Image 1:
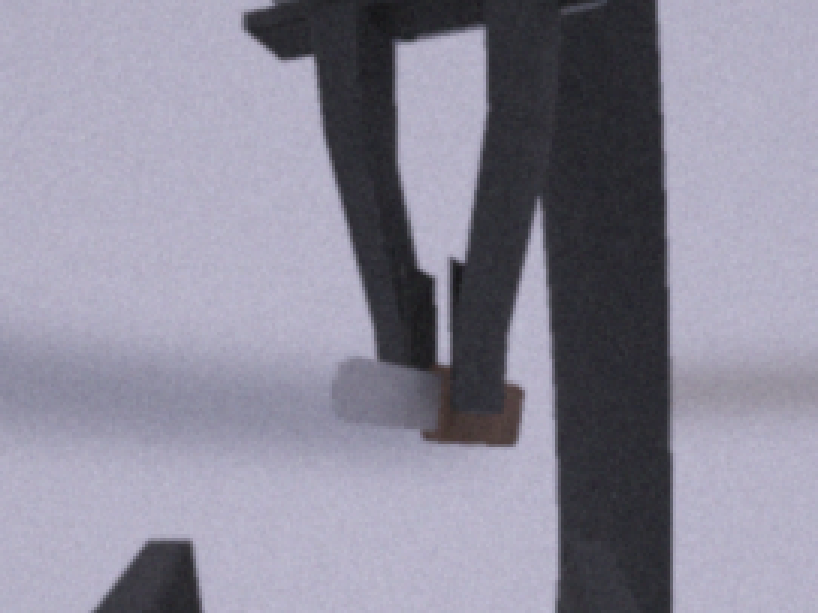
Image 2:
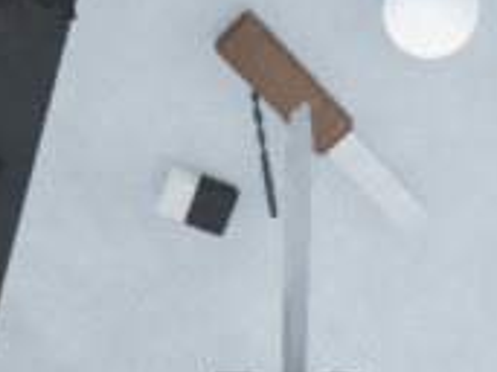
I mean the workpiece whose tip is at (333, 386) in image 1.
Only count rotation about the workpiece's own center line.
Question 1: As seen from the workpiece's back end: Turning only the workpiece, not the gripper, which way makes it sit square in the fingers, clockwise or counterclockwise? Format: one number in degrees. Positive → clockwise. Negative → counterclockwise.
+9
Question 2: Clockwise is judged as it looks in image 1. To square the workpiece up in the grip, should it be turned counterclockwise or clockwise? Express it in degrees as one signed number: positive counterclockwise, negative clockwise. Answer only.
+9
